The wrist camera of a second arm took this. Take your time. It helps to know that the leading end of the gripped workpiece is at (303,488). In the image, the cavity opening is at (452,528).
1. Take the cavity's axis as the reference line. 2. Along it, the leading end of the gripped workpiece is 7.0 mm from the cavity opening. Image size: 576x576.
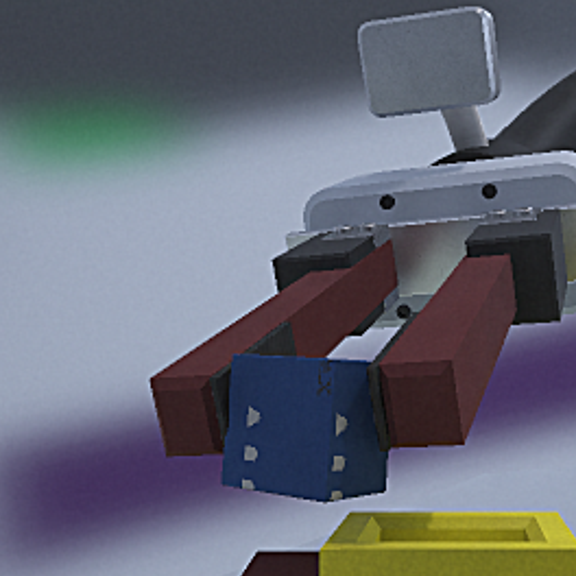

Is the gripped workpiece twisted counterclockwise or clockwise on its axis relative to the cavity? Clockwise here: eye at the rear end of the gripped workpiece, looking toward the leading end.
Clockwise
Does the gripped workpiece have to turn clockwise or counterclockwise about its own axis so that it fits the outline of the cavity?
Counterclockwise
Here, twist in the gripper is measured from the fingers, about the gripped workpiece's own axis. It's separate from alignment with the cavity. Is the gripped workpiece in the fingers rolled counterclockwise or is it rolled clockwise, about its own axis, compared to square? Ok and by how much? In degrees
19° clockwise
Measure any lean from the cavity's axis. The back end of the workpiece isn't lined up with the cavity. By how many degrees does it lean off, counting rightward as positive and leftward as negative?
+3°
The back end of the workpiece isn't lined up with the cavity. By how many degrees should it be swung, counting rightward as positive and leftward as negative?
-3°
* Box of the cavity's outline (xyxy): [369, 517, 534, 539]
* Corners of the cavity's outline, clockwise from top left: (381,518), (524,517), (534,539), (369,539)
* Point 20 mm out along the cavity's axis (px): (451,412)
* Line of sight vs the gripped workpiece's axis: 81°
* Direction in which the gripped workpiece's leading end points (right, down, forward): [-0.05, 0.99, -0.14]
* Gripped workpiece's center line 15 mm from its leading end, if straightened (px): (305,402)
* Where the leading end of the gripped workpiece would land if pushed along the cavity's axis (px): (302,530)
